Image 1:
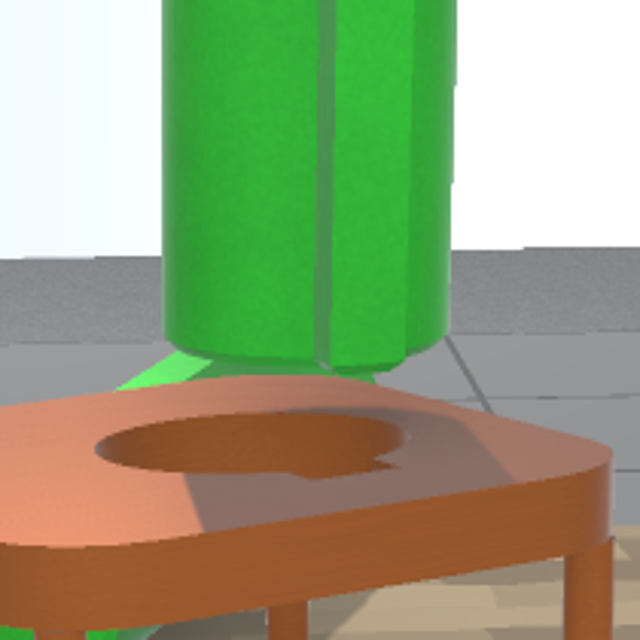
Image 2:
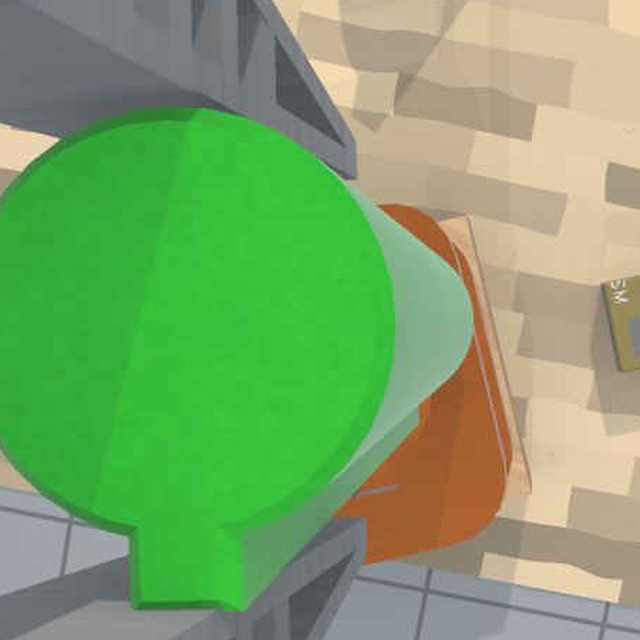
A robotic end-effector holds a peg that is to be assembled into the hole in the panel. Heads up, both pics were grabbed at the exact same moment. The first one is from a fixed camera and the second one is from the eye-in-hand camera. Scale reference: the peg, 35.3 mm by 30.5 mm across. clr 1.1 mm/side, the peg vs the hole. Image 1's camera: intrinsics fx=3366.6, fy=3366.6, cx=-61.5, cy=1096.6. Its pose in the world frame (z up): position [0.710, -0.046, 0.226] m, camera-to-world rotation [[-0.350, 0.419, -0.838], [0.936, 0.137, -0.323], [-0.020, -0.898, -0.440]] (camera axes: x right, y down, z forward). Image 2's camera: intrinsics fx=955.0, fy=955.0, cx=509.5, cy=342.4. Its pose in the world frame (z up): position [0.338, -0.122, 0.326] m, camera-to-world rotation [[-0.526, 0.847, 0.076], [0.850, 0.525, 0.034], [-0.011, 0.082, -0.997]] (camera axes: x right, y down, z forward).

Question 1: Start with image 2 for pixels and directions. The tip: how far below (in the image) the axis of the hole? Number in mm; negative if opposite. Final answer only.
-14
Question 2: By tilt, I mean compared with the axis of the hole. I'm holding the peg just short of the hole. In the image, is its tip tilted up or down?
Up
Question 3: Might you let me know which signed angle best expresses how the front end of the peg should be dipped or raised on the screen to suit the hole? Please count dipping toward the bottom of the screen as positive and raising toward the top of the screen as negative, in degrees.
+1.5°
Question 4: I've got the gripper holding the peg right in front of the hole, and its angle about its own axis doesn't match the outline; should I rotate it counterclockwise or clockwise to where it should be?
Rotate it 11.8° counterclockwise.
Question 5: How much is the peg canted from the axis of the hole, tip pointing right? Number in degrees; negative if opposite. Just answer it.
-1.4
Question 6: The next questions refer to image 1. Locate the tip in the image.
[304, 342]
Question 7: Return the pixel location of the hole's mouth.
[251, 441]
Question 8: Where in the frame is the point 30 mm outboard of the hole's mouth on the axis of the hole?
[244, 142]
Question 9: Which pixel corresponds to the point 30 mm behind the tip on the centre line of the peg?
[308, 49]
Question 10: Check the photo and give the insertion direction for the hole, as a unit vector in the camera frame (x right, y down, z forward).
[0.06, 0.93, 0.37]
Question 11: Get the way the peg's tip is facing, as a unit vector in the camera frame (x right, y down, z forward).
[0.03, 0.92, 0.39]
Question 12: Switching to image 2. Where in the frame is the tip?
[396, 321]
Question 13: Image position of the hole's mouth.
[352, 392]
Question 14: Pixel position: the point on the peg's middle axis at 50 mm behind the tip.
[353, 322]
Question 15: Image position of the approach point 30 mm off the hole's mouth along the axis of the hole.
[318, 401]
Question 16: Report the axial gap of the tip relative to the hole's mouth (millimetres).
7 mm
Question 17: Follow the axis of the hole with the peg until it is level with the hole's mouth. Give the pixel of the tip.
[402, 322]
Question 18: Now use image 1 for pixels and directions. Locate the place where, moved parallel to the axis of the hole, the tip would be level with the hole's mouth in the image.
[305, 409]
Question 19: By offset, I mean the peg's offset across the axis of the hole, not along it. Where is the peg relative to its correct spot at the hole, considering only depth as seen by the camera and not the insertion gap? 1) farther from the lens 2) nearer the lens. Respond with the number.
1
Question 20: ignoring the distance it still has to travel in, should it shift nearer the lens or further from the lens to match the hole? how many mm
nearer the lens, 17 mm
